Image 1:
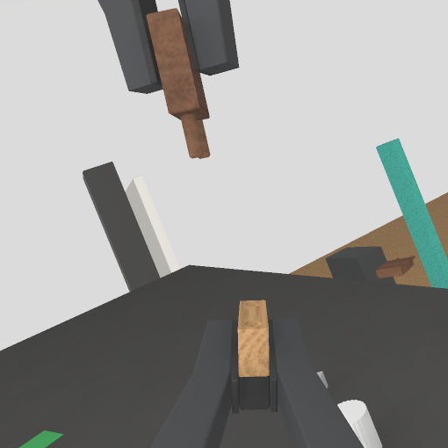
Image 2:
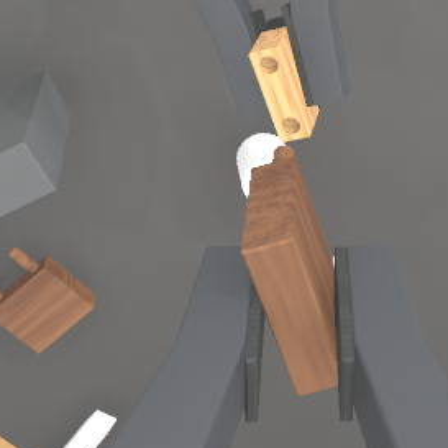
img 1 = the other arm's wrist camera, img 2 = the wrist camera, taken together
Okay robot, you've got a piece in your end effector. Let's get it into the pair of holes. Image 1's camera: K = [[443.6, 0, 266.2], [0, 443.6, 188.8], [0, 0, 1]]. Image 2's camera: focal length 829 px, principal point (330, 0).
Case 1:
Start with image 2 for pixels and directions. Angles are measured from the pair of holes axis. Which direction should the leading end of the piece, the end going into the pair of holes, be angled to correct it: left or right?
right
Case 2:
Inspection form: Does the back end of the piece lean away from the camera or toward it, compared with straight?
The back end leans 8° toward the camera.
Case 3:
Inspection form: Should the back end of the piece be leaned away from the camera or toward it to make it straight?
The back end should be leaned 8° away from the camera.
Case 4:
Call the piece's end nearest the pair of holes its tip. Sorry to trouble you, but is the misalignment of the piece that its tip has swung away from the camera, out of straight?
Yes
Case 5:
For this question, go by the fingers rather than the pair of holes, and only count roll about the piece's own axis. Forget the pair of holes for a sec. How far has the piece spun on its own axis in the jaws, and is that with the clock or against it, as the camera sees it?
18 degrees against the clock
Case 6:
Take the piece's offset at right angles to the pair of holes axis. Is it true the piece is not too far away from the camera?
Yes
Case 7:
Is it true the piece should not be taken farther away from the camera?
No
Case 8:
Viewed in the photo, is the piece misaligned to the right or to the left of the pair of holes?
Right
